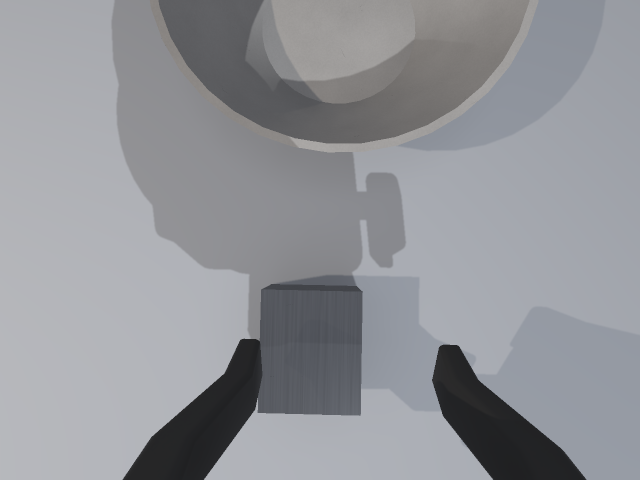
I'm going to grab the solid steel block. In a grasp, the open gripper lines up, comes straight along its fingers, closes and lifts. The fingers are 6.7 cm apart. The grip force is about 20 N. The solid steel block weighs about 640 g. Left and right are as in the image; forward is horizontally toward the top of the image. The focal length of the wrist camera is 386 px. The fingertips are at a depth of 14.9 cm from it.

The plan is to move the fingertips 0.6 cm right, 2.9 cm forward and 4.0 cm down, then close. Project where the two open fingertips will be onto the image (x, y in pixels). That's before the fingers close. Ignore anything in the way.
(286, 279) and (422, 282)

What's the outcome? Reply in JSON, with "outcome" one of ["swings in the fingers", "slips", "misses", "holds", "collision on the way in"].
{"outcome": "collision on the way in"}
